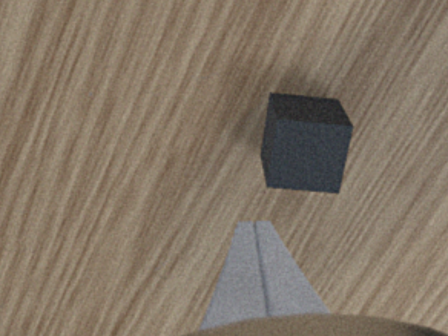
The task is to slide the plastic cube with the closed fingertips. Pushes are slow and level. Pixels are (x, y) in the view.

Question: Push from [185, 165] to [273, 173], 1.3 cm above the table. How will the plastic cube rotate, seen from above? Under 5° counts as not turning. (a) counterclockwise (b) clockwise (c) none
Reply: a
